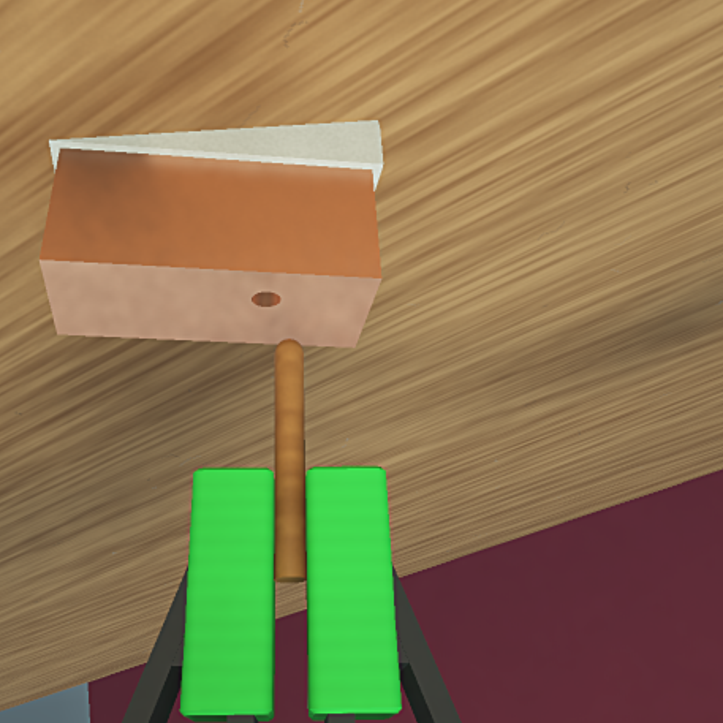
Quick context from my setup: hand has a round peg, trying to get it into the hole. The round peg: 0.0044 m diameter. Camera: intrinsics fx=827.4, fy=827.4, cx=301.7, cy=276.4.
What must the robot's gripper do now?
Shift the round peg 4 mm to the left and 2 mm nearer to the camera. Then push it straight in.
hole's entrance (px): x=266, y=299
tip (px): x=289, y=340
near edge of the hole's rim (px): x=266, y=291
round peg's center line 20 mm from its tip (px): x=289, y=466
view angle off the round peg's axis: 63.2 deg
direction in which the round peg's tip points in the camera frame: [-0.01, -0.86, 0.52]
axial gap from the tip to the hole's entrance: 6 mm
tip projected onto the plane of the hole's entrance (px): x=288, y=304
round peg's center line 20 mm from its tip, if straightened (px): x=290, y=465
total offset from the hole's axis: 4 mm
